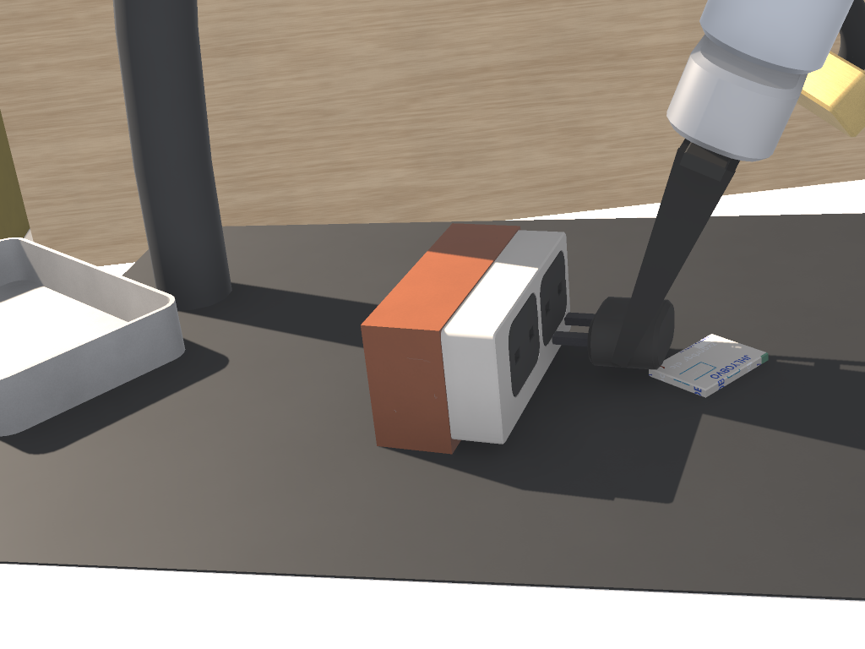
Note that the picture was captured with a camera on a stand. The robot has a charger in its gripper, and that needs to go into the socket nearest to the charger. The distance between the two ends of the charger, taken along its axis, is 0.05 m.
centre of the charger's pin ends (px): [559, 328]
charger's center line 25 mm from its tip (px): [611, 331]
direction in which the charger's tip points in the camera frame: [-0.93, -0.06, 0.36]
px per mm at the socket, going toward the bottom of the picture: 2.1
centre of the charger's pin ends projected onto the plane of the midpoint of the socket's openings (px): [556, 327]
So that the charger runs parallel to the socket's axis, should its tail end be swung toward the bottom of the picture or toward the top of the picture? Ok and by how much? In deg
0°
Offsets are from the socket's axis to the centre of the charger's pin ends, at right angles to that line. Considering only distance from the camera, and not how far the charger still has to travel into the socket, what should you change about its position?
Move it closer to the camera
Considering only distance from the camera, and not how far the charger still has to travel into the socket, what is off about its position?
It is too far from the camera
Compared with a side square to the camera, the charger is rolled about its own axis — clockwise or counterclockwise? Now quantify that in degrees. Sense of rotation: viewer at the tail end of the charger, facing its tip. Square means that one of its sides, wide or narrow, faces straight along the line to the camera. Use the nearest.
counterclockwise, 25°
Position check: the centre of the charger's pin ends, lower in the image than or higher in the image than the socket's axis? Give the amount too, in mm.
lower, 14 mm
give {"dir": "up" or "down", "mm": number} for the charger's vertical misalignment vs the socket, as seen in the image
{"dir": "down", "mm": 14}
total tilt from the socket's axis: 1°
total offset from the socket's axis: 16 mm
